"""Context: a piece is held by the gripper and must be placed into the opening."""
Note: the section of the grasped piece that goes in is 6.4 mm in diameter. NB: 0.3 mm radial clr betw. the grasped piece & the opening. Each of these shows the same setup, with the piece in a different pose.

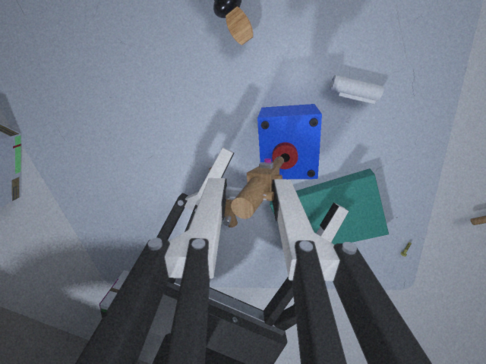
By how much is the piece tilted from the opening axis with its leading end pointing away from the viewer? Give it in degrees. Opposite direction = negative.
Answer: 4

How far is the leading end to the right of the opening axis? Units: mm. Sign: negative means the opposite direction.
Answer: -4

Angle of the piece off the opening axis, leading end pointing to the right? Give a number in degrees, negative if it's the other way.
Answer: 14
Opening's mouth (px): [284, 157]
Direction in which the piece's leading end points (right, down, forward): [0.38, -0.40, 0.83]

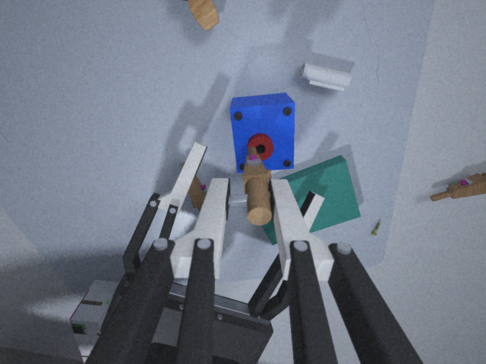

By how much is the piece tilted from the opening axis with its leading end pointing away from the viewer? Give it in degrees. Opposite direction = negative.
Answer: -4

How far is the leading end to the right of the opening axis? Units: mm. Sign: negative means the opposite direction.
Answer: -6

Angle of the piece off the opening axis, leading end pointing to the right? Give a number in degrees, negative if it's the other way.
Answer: -1
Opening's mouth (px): [260, 149]
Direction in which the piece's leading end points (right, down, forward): [-0.02, -0.55, 0.83]

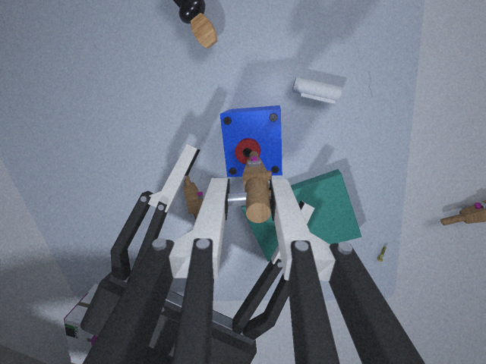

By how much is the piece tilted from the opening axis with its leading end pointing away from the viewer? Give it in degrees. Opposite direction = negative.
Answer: -4

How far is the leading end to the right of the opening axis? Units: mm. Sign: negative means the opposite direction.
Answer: 5

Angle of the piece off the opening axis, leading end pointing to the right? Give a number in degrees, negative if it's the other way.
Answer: -9
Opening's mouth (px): [247, 152]
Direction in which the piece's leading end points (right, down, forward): [0.01, -0.49, 0.87]

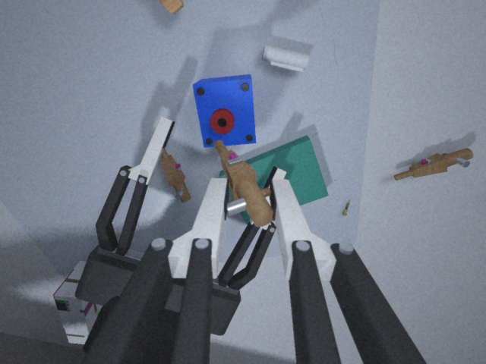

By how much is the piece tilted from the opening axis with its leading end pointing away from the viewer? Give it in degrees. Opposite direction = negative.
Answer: -5

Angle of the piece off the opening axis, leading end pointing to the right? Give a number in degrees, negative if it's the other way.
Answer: -27
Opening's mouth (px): [222, 122]
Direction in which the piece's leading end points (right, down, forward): [-0.39, -0.63, 0.67]

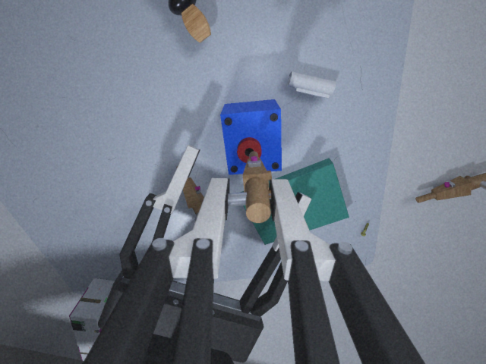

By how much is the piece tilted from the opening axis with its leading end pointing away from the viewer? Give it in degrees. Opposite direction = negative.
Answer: 0

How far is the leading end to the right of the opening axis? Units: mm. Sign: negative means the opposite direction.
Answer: 3

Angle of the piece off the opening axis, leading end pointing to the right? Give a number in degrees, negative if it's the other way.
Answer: 0
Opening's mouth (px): [249, 152]
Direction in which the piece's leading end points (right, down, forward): [0.01, -0.49, 0.87]

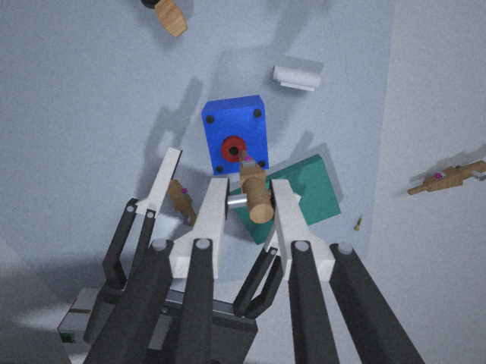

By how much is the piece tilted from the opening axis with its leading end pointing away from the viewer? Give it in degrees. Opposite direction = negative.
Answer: -1

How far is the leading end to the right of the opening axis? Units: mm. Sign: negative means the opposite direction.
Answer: 7

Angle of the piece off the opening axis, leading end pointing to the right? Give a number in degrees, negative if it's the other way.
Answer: -6
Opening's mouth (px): [233, 151]
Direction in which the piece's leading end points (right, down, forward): [-0.13, -0.50, 0.86]

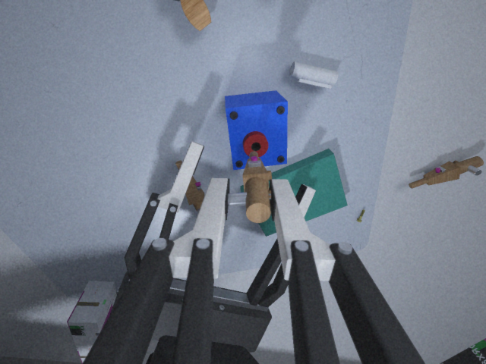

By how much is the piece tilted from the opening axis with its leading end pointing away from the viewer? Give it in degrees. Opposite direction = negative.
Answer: 4

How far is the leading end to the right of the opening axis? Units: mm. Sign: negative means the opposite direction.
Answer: -3

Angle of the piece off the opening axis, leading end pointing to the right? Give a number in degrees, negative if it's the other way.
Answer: 4
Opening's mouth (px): [256, 146]
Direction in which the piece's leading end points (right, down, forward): [0.01, -0.49, 0.87]

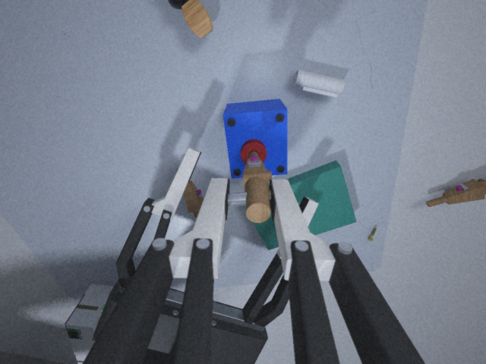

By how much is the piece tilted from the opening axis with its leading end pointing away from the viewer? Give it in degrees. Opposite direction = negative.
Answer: 0

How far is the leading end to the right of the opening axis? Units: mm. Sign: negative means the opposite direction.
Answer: 0

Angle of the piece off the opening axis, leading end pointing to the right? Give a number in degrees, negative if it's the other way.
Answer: 0
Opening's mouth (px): [253, 155]
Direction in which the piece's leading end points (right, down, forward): [0.01, -0.49, 0.87]
